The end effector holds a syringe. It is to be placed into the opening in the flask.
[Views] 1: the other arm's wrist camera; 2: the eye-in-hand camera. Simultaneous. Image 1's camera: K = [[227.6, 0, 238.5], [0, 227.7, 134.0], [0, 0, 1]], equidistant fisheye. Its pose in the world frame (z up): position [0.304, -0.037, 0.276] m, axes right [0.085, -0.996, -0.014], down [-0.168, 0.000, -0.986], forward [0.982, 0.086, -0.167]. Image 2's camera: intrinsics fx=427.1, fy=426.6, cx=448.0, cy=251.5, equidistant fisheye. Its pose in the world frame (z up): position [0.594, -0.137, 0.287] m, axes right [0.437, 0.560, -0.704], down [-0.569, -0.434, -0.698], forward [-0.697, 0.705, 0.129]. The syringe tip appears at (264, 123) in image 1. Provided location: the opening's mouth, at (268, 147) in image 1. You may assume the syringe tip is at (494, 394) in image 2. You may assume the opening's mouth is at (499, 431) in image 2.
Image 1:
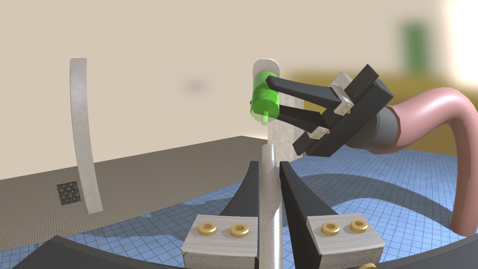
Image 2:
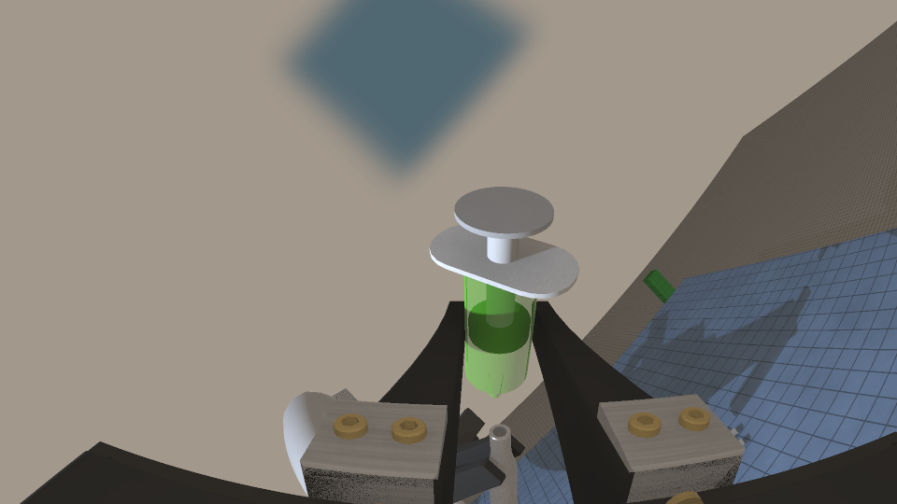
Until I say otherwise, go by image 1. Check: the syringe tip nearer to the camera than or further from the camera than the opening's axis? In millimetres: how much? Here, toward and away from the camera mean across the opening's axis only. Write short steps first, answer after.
Image 1: tip at (264, 123), opening at (268, 147)
Image 2: tip at (494, 394), opening at (499, 431)
Let g be the gap along the axis, d the offset away from image 1's camera, and s the offset to the right in image 1
s ≈ -2.5 mm
In image 1 it looks 16.7 mm out along the axis: 0.8 g - 0.6 d - 0.01 s = 16.7
In image 2 it looks -1.0 mm across the axis (right is positive): 0.82 d - 0.57 s = -1.0
Solving: g = 18.6 mm, d = -3.0 mm
Answer: nearer, 3.0 mm
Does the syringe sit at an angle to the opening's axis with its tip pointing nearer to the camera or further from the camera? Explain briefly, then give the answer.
Tip at (264, 123)
50 mm back along its center line: (265, 87)
If it were straight, that would be at (262, 81)
The difference has a component of 6.1 px further from the camera
At about 0.91 px/mm, that's 6.1 / 0.91 = 6.7 mm
Its back end leans asin(6.7 / 50) = 8° that way, so its tip points nearer to the camera
Answer: nearer
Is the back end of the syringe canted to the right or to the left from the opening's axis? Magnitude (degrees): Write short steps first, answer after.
Tip at (264, 123)
50 mm back along its center line: (265, 87)
If it were straight, that would be at (262, 81)
The difference has a component of 2.5 px to the right
At about 1.15 px/mm, that's 2.5 / 1.15 = 2.2 mm
Its back end leans asin(2.2 / 50) = 3° that way, so its tip points to the left
Answer: right, 3°
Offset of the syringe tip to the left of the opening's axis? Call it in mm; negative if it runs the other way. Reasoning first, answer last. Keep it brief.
Tip at (264, 123), opening at (268, 147)
Gap along the axis ≈ 18.7 mm
Pushed straight in, it lands at (264, 144)
Its miss has a component of 3.8 px to the left
Scale that way ≈ 1.52 px/mm
Offset = 3.8 / 1.52 = 2.5 mm
Answer: 2.5
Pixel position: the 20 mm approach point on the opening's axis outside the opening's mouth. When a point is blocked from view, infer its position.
(267, 124)
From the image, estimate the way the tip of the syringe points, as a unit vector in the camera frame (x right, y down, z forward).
[-0.11, 0.67, -0.73]
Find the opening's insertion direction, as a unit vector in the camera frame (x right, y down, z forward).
[-0.06, 0.76, -0.64]
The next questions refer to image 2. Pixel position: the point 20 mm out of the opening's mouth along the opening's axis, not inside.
(497, 398)
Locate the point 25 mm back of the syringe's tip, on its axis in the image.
(497, 349)
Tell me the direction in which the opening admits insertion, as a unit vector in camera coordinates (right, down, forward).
[0.12, 0.88, 0.45]
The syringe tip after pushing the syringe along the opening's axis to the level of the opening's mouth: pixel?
(497, 424)
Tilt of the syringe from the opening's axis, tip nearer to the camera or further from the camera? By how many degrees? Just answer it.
further, 7°
